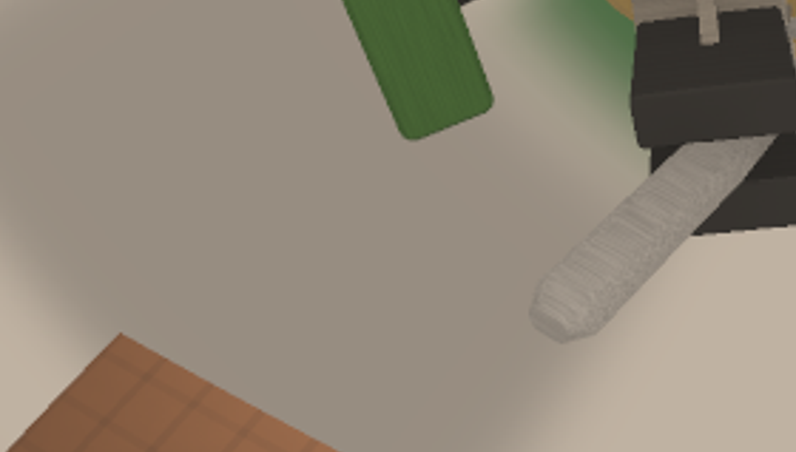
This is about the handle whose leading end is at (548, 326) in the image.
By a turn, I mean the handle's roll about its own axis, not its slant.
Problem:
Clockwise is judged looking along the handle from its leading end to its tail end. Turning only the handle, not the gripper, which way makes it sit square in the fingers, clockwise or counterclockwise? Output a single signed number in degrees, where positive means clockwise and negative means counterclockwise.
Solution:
-19
